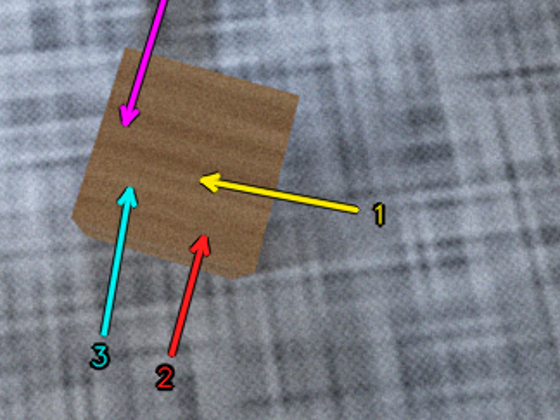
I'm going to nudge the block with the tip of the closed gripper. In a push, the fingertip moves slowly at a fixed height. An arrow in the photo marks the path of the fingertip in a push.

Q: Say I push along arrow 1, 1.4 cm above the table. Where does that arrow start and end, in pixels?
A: From (356, 209) to (203, 180)

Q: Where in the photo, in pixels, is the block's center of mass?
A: (183, 172)

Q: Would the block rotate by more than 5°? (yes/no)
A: no
